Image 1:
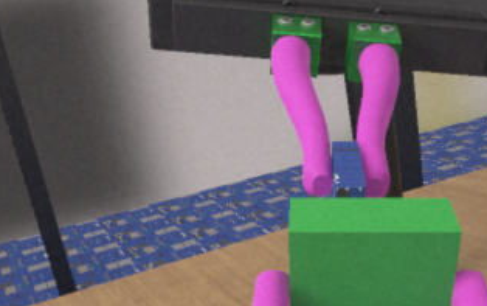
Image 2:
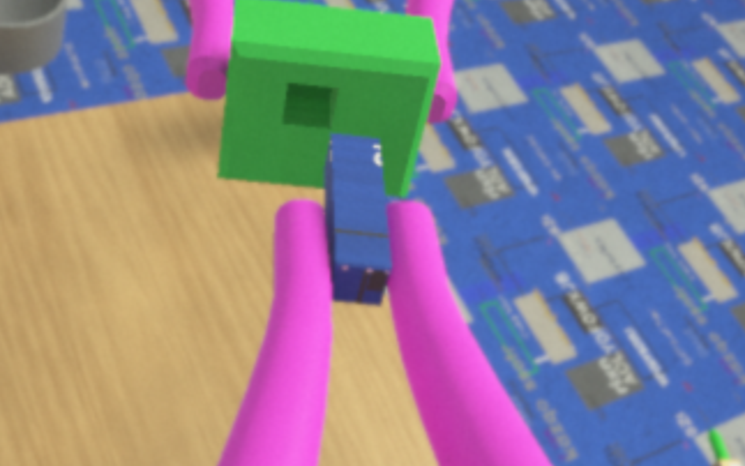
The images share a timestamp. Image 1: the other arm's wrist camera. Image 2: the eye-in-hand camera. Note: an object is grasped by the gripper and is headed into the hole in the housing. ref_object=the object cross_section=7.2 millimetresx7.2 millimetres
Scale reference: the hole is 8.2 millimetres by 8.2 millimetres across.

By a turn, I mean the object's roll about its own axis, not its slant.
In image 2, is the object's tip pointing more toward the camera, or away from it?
away

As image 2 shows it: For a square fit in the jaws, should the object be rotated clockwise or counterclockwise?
counterclockwise

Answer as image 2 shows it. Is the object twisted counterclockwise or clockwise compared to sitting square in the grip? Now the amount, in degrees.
6° clockwise
